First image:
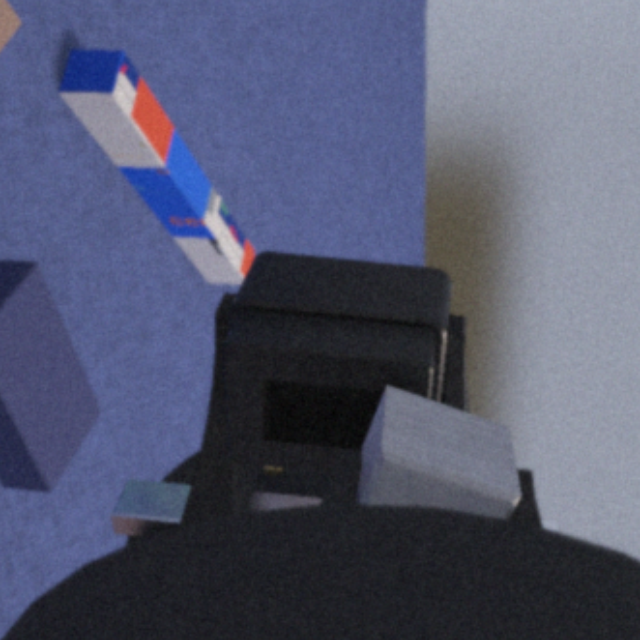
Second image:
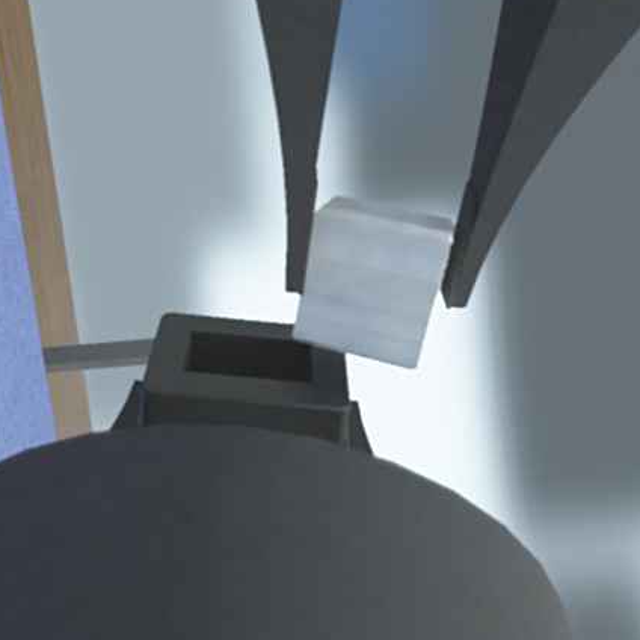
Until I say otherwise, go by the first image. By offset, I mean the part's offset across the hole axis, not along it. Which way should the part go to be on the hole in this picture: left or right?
left
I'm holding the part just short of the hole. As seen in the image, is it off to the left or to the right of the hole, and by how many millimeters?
To the right, 17 mm
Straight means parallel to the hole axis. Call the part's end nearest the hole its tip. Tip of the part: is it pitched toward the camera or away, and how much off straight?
Away, 10°
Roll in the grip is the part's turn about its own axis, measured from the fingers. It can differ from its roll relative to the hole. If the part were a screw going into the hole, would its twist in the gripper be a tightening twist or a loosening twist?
It would be a tightening twist of 16 degrees.
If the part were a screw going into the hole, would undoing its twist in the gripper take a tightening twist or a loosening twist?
It would take a loosening twist of 16 degrees.
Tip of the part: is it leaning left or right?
Left.
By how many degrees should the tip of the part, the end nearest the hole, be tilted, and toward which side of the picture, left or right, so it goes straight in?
2° to the right
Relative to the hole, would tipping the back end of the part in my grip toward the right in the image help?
No
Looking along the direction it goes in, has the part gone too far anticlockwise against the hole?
No
